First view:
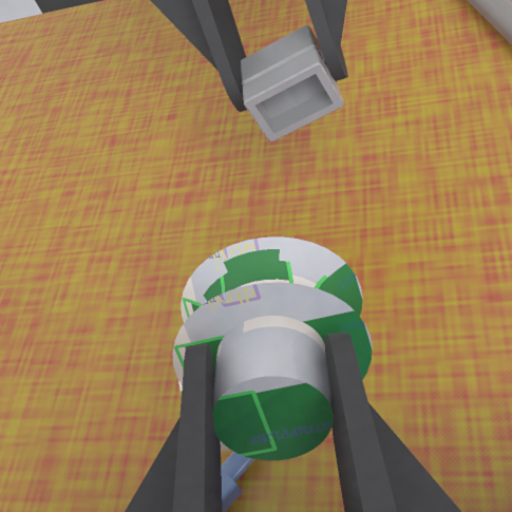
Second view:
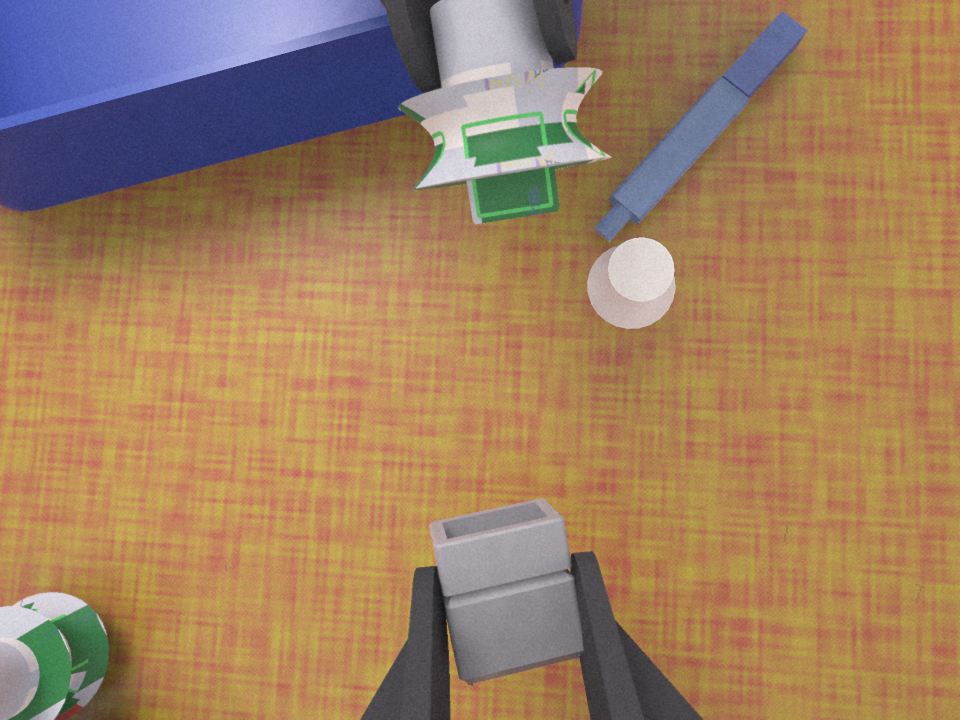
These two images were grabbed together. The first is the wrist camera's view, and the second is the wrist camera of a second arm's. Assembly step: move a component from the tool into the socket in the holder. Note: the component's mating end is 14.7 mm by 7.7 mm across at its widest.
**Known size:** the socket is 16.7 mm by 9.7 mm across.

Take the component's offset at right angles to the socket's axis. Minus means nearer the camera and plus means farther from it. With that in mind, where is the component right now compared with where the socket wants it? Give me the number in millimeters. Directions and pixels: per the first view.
+9.6 mm
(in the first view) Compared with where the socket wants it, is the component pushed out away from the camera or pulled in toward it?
Pushed out
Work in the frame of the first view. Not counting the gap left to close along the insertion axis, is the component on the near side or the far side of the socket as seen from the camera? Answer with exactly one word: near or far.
far
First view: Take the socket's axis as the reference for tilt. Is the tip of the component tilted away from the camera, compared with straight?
Yes
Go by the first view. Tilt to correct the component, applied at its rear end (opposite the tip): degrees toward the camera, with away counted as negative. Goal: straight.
-8.4°
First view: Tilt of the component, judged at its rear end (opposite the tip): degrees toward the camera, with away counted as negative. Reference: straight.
8.4°
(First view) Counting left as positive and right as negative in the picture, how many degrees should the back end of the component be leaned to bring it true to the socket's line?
-3.1°
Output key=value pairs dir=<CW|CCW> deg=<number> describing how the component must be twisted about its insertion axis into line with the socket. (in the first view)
dir=CCW deg=13.3
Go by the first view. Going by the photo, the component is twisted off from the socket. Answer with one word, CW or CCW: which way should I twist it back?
CCW
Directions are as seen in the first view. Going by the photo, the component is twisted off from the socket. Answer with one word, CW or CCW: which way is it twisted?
CW
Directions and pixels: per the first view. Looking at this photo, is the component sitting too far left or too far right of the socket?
It's sitting too far left.
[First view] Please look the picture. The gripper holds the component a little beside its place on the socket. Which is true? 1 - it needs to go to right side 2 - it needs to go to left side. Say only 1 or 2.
1
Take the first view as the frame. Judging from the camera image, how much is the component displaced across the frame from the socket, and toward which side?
11.2 mm toward the left
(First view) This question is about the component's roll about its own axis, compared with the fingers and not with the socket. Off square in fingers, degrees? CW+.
-11.8°
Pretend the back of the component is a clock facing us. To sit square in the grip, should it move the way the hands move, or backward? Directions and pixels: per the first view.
It should move the way the hands move, 11.8°.
